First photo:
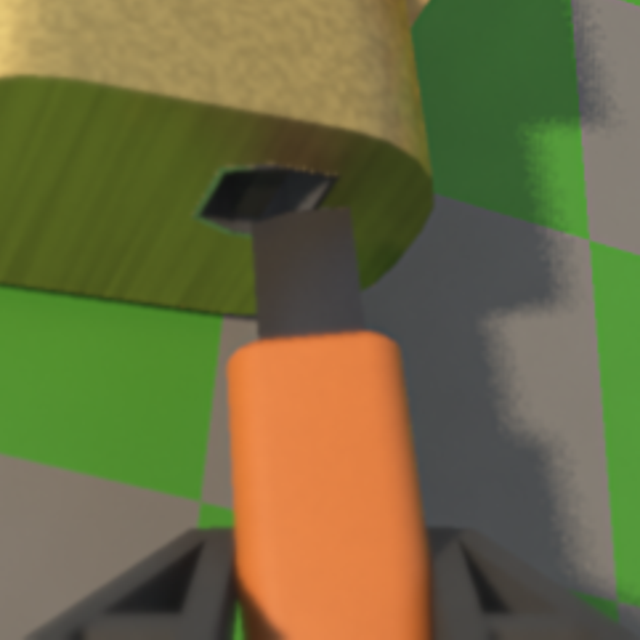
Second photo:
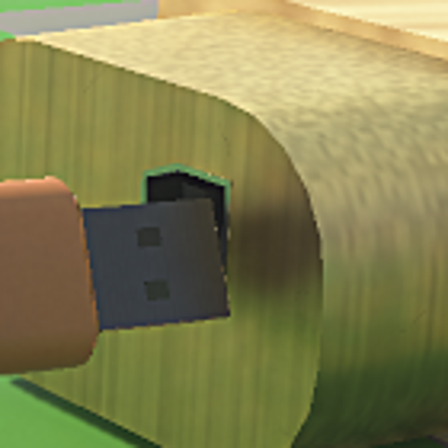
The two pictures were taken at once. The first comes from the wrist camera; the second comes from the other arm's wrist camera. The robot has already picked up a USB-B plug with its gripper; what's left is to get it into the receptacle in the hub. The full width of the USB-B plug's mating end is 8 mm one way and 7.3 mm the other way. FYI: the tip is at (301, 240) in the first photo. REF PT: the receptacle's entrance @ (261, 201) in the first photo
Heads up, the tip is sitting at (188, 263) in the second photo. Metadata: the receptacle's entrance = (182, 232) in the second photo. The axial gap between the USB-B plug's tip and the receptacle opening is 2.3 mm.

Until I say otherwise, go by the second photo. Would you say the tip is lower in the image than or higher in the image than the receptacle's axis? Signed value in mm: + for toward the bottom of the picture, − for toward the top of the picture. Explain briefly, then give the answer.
Tip at (188, 263), receptacle at (182, 232)
Gap along the axis ≈ 2.3 mm
Pushed straight in, it lands at (215, 258)
Its miss has a component of 31.0 px toward the bottom of the picture
Scale that way ≈ 14.66 px/mm
Offset = 31.0 / 14.66 = 2.1 mm
Final answer: 2.1
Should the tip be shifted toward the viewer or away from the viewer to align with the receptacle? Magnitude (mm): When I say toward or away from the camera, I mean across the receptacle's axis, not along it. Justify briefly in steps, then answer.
The second photo: tip at (188, 263), receptacle at (182, 232)
The first photo: tip at (301, 240), receptacle at (261, 201)
Let g be the gap along the axis, d the offset away from the second photo's camera, and s the offset downward in the second photo
s ≈ 2.1 mm
In the second photo it looks 0.0 mm out along the axis: 0.79 g + 0.62 d = 0.0
In the first photo it looks 2.8 mm across the axis (right is positive): -1.0 d - 0.02 s = 2.8
Solving: g = 2.2 mm, d = -2.8 mm
Final answer: Away, 2.8 mm
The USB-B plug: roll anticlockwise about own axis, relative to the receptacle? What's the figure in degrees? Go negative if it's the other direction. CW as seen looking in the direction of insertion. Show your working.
Across its tip, its midline runs from (178, 205) to (197, 322)
Matched to the receptacle, that would run from (194, 206) to (182, 319)
So it's rolled about 22° anticlockwise
Final answer: 22
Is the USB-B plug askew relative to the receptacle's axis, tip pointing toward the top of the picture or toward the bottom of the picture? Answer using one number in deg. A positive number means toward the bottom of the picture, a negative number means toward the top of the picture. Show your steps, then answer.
Tip at (188, 263)
10 mm back along its center line: (64, 274)
If it were straight, that would be at (64, 283)
The difference has a component of 8.3 px toward the top of the picture
At about 15.1 px/mm, that's 8.3 / 15.1 = 0.5 mm
Its rear end leans asin(0.5 / 10) = 3° that way, so its tip points toward the bottom of the picture
Final answer: 3
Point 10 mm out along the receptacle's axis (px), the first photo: (268, 319)
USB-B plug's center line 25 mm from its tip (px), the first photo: (331, 561)
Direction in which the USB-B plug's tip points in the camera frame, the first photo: [-0.09, -0.71, 0.70]
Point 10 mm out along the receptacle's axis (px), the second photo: (61, 251)
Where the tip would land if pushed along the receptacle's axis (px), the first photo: (299, 215)
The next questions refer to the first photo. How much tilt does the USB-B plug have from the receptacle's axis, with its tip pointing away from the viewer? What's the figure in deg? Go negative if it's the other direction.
3
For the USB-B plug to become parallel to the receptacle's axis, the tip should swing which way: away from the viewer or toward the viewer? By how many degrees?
Toward, 3°
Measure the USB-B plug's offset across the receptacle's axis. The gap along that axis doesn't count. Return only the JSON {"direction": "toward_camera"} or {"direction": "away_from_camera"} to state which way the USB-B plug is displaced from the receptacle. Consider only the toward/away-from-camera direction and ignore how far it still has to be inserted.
{"direction": "away_from_camera"}
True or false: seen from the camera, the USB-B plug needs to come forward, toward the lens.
True
